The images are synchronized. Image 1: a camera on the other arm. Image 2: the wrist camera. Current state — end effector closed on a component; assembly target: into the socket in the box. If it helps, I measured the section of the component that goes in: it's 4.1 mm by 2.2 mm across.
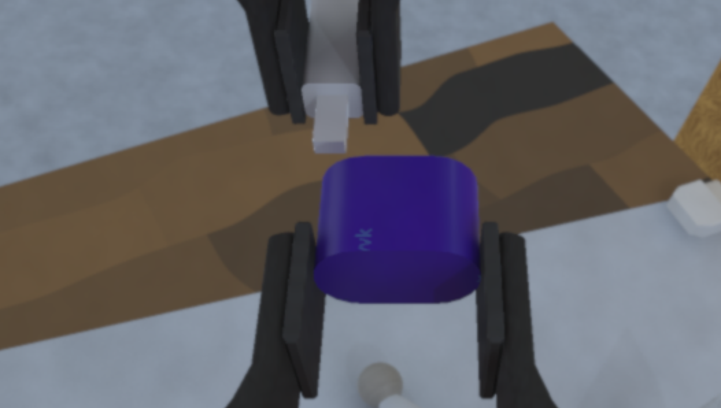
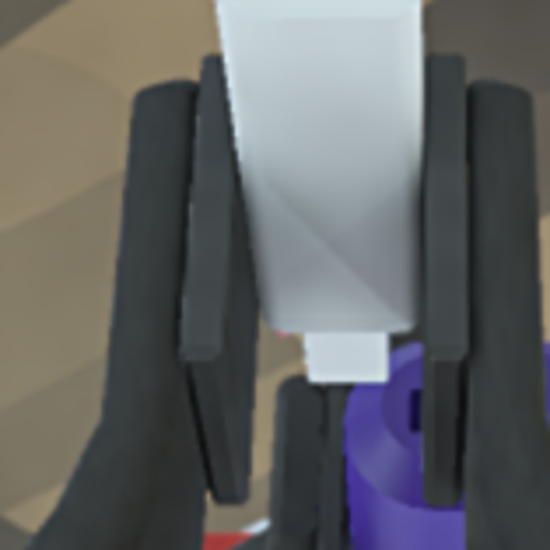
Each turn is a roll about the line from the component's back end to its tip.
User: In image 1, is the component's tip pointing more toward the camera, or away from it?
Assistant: toward
